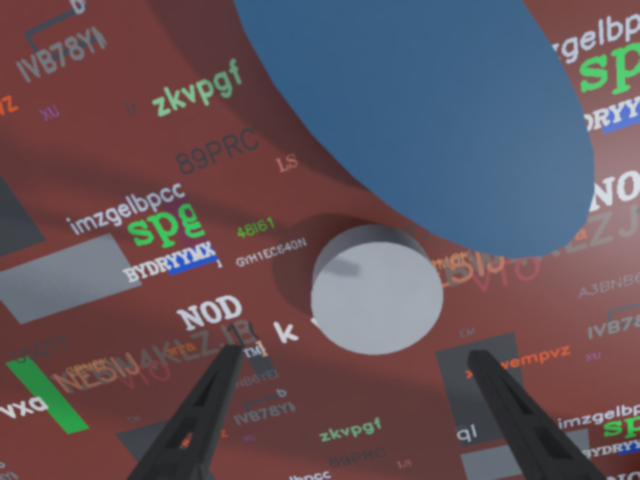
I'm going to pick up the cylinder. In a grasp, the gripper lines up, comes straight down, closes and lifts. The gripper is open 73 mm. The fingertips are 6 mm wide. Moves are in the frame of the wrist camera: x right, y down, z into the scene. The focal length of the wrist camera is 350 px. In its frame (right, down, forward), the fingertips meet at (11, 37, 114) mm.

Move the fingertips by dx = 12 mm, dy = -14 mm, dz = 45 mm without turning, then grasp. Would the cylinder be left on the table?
No.

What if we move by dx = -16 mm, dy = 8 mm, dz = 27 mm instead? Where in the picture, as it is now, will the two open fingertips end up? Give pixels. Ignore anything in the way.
(217, 349) and (398, 353)

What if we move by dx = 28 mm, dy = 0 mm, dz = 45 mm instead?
(325, 320) and (487, 323)
